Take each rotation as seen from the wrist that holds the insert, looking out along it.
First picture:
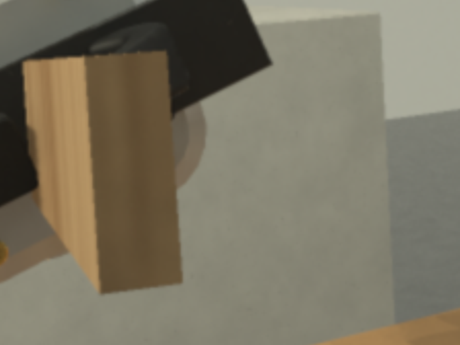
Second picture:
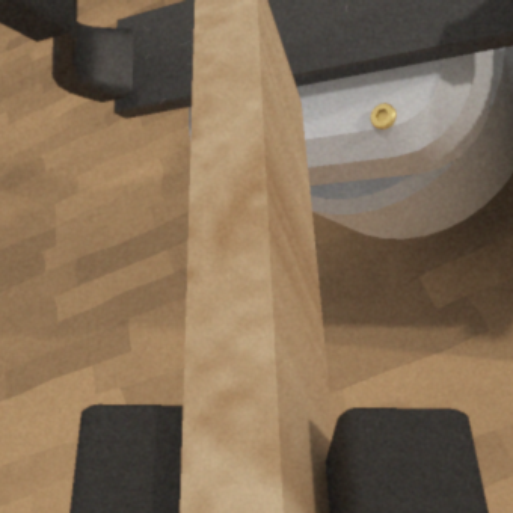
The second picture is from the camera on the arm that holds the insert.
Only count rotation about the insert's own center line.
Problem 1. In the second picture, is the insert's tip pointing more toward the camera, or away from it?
Away
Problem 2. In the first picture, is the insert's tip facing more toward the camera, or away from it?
Toward
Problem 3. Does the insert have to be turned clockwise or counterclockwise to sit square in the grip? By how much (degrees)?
21 deg clockwise
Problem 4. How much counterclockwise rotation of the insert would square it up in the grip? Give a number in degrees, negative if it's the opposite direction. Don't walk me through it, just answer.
-21
